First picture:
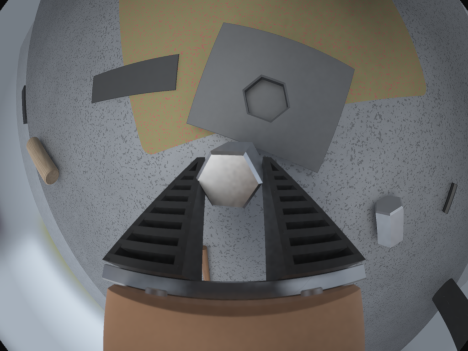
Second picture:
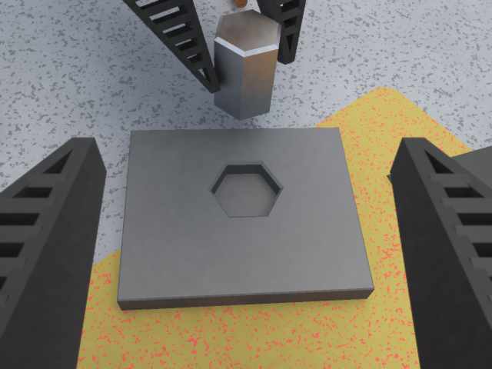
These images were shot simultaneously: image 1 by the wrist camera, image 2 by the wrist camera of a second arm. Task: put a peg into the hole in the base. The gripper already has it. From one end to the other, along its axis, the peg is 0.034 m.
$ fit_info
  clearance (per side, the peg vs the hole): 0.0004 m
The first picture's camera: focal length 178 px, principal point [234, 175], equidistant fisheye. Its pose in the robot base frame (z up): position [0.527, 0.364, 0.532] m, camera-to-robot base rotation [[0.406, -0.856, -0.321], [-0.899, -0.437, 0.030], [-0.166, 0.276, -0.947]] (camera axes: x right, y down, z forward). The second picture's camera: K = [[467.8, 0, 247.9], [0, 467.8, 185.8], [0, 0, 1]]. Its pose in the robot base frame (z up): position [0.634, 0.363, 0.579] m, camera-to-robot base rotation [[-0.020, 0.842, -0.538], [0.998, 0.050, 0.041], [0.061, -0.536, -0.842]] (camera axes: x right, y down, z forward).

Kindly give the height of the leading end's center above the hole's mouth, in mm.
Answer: 7.1 mm

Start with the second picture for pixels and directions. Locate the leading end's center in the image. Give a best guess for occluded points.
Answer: [243, 99]

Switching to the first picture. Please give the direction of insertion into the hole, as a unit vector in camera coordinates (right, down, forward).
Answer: [0.17, -0.28, 0.95]

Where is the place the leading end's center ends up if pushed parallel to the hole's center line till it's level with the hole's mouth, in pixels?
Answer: [241, 159]

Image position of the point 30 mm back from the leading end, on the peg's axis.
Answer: [229, 178]

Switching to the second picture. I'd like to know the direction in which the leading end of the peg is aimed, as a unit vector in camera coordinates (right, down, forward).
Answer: [-0.06, 0.55, 0.84]

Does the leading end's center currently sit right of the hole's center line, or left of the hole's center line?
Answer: Left

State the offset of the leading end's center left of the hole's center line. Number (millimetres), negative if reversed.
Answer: 4.0

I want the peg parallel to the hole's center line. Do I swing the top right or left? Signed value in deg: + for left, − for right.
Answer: 0

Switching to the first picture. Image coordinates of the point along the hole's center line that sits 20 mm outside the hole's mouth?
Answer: [266, 91]

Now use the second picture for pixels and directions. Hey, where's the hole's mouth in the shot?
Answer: [246, 188]

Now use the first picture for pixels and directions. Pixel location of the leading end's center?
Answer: [240, 161]

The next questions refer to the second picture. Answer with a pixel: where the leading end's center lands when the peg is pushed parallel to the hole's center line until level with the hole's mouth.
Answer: [242, 111]

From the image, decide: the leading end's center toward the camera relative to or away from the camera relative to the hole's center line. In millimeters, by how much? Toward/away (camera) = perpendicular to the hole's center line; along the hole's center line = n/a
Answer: Away, 37.5 mm

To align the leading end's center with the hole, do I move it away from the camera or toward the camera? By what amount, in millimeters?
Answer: Toward, 37.5 mm

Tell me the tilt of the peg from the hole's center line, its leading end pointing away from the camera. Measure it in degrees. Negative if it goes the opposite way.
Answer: -1

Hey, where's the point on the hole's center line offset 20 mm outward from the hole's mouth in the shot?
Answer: [249, 156]

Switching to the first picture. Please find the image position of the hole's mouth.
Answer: [266, 98]

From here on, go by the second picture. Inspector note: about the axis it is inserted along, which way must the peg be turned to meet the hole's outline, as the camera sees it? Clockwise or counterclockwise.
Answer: clockwise

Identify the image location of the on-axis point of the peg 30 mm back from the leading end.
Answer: [248, 38]

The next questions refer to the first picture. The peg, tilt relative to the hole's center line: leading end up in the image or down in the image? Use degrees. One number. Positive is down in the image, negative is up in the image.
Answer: -1
